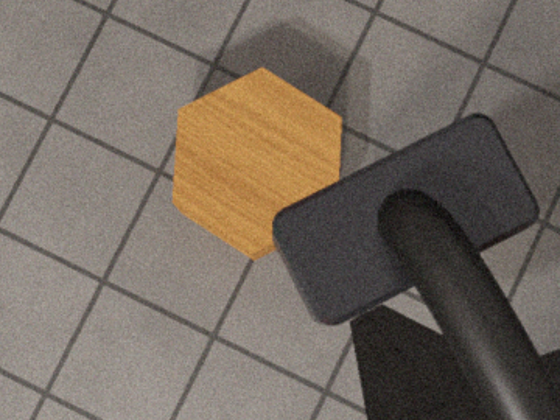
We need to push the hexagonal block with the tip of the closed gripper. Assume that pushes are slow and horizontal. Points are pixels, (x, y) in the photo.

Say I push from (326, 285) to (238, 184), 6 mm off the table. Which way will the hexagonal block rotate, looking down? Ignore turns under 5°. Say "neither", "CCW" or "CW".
CW
